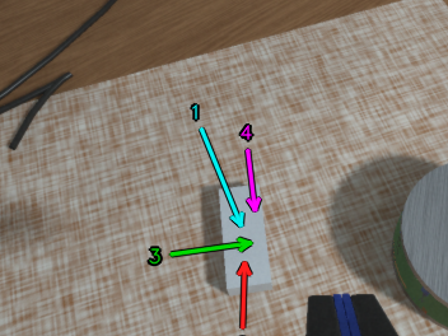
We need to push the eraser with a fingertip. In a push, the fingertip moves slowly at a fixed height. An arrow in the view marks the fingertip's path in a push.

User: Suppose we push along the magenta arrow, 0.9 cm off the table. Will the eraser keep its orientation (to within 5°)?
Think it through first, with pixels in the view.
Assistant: The push goes from (247, 150) to (254, 209).
In the view, it goes mostly down.
The center of mass is at (244, 237).
The push's line passes right of the center of mass.
Pushing down, right of the center of mass, turns it clockwise.
Answer: No.
